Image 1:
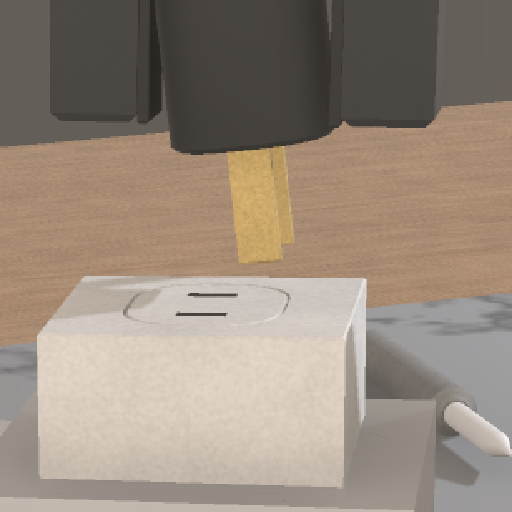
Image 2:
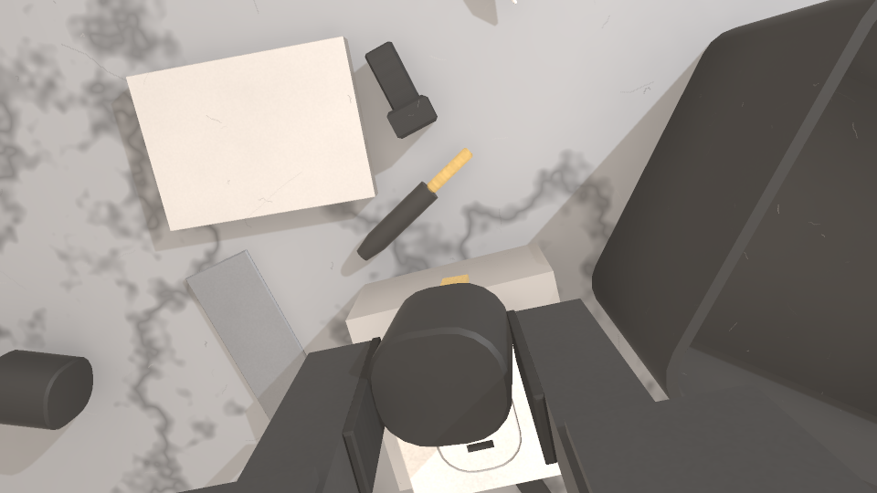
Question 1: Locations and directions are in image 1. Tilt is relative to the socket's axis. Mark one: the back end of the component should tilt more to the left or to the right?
right
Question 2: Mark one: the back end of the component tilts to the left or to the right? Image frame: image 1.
left
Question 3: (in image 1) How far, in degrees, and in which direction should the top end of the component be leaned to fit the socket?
6° to the right
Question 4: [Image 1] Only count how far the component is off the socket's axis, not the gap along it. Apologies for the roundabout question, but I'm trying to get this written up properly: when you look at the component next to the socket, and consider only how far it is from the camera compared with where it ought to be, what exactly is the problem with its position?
It's too far from the camera
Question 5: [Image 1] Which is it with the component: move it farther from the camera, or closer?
Move it closer to the camera, 32.7 mm.
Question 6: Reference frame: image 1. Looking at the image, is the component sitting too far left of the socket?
No
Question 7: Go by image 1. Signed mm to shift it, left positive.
8.7 mm
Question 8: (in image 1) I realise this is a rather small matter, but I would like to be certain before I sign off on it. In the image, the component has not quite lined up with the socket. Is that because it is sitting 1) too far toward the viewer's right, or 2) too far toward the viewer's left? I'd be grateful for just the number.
1
